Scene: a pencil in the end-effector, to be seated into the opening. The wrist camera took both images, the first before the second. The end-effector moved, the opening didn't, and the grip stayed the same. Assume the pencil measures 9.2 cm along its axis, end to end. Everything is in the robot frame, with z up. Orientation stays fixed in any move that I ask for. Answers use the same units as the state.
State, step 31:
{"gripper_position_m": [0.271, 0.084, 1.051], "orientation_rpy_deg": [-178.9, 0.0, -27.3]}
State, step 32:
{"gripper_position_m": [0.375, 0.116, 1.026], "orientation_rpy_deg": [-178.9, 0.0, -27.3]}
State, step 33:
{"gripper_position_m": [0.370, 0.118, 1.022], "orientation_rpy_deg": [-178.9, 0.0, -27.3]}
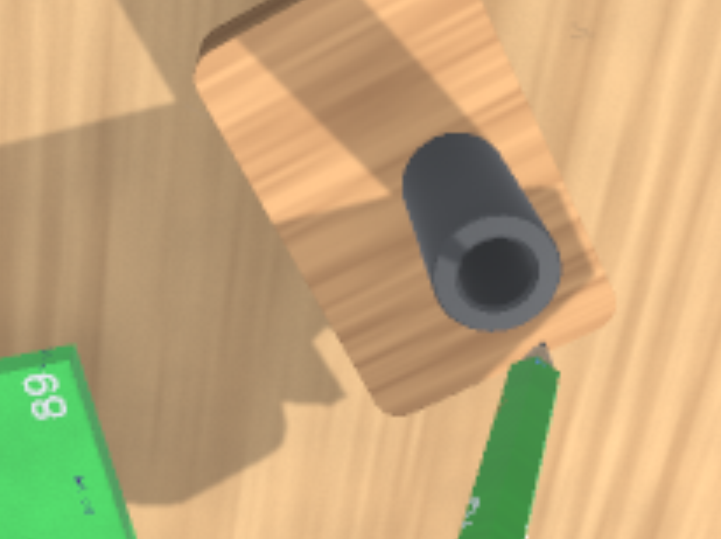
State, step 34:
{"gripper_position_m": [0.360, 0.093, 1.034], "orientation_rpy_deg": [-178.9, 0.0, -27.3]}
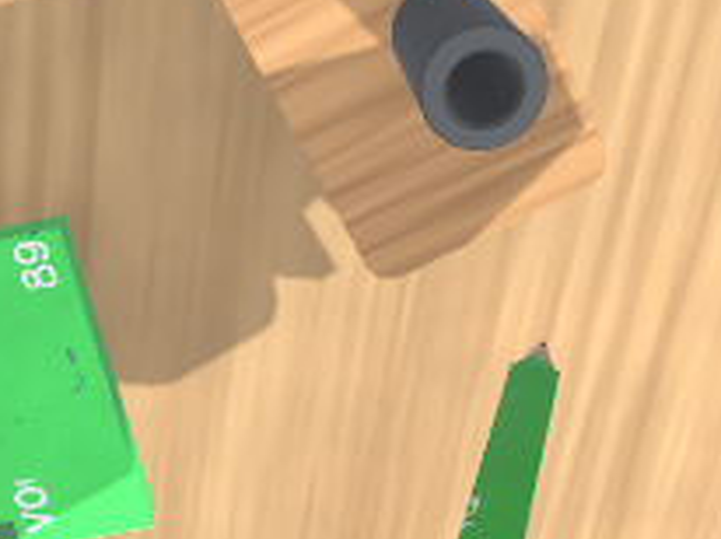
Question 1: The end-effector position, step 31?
[0.271, 0.084, 1.051]
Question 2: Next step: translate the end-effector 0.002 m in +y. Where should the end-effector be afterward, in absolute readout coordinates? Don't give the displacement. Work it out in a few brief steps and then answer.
Now at [0.360, 0.093, 1.034]
Move by [0.000, 0.002, 0.000]
x: 0.360 + 0.000 = 0.360
y: 0.093 + 0.002 = 0.095
z: 1.034 + 0.000 = 1.034
=> [0.360, 0.095, 1.034]
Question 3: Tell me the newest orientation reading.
[-178.9, 0.0, -27.3]
